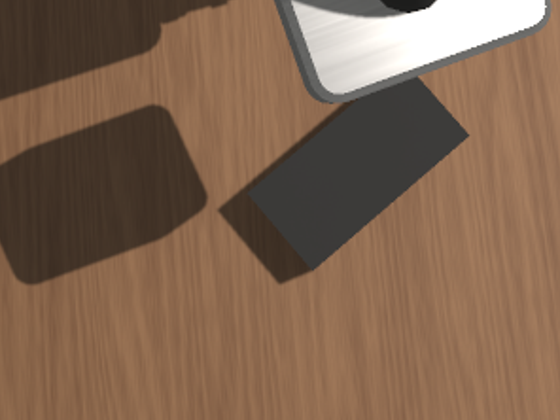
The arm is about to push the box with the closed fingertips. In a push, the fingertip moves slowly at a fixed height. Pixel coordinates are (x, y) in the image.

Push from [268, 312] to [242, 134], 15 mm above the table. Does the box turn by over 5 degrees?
Yes.
